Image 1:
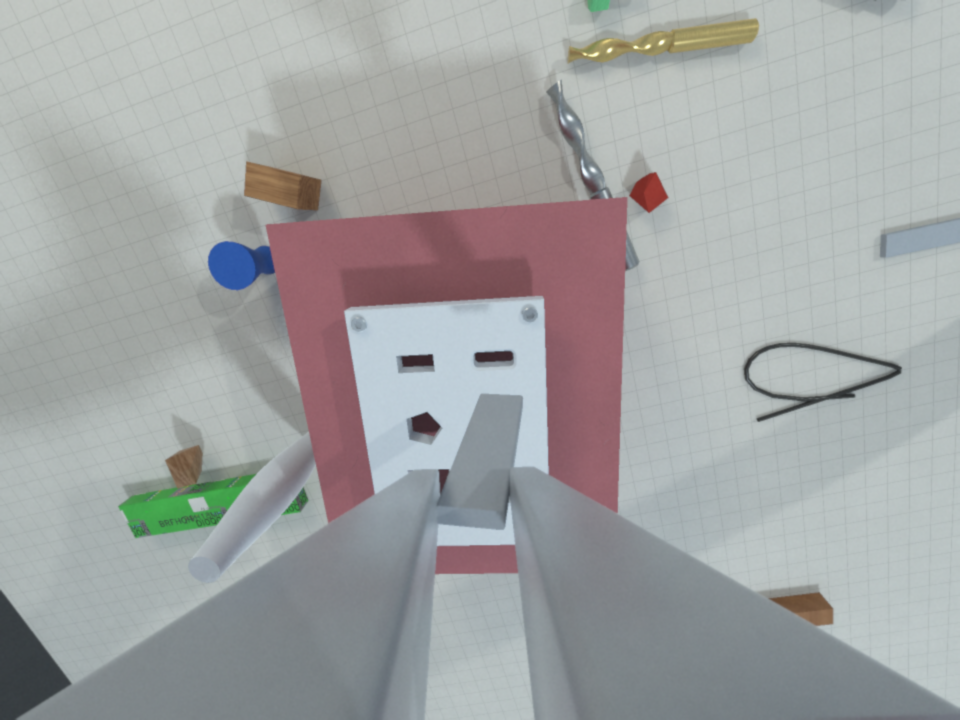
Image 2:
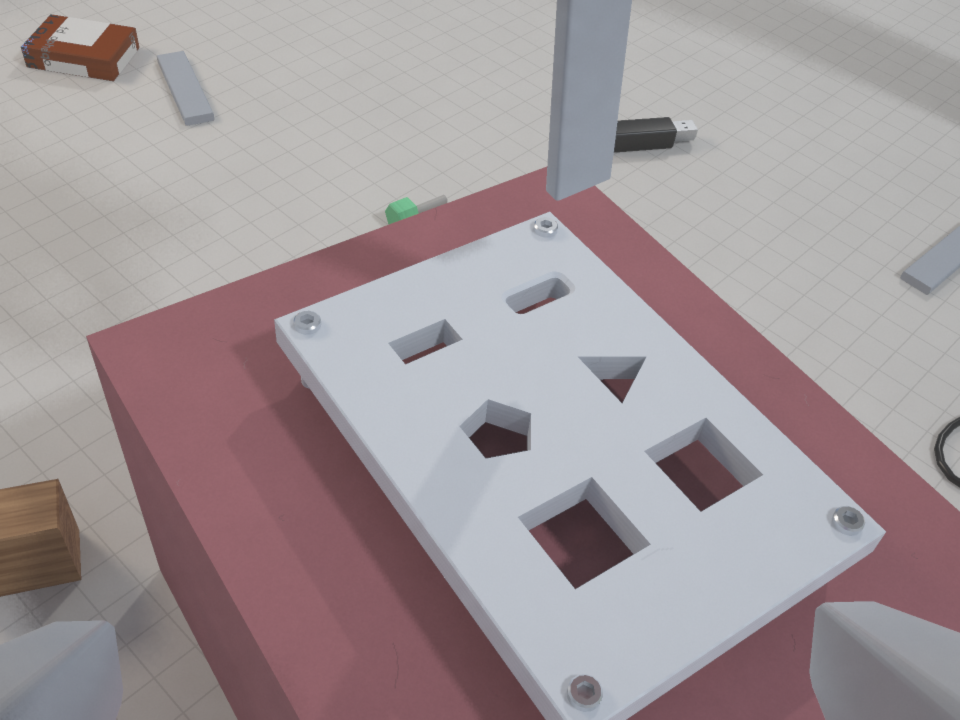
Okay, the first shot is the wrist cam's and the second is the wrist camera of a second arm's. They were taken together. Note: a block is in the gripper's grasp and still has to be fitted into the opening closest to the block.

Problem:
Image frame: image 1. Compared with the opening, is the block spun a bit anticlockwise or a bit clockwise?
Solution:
clockwise
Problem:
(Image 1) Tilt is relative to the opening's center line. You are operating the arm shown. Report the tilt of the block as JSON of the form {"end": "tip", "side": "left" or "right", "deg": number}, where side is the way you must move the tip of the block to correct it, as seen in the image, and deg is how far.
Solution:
{"end": "tip", "side": "left", "deg": 6}
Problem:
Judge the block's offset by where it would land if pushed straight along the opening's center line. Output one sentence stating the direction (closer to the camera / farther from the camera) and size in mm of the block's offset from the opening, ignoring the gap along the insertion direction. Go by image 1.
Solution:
The block is 3.0 mm farther from the camera.
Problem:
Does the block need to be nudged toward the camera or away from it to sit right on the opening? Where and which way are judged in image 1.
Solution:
Toward it
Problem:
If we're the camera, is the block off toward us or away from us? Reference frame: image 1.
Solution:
away from us
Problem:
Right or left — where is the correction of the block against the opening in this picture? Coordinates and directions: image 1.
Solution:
Left
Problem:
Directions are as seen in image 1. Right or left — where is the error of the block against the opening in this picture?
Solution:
Right
